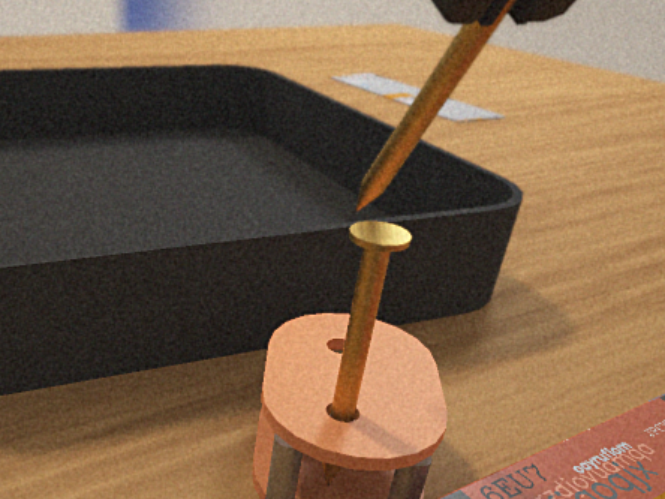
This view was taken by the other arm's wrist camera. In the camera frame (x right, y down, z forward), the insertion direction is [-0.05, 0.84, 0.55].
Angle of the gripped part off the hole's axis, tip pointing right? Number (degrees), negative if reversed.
-18
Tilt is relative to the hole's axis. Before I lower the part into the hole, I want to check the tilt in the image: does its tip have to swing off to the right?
Yes
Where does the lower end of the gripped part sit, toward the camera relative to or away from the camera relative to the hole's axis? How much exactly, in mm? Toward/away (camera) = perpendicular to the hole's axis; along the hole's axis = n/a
Toward, 1.5 mm
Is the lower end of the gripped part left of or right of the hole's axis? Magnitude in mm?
Left, 1.7 mm
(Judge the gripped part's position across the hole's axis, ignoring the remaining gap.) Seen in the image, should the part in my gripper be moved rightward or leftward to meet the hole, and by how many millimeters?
Rightward, 1.7 mm
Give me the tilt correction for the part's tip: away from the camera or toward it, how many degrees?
Toward the camera, 24°
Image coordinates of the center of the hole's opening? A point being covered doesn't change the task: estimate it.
(341, 346)
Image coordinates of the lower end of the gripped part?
(357, 209)
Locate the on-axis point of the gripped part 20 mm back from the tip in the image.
(417, 118)
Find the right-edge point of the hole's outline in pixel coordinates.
(356, 348)
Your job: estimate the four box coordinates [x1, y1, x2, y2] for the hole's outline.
[326, 338, 356, 354]
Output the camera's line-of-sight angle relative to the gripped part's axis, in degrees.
48°
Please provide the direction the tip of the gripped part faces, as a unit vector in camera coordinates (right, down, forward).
[-0.23, 0.47, 0.85]
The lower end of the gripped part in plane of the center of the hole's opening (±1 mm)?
No
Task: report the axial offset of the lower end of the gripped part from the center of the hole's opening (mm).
27.6 mm
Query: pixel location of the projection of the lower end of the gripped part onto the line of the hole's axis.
(368, 207)
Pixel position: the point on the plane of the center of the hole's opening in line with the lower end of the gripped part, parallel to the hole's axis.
(331, 348)
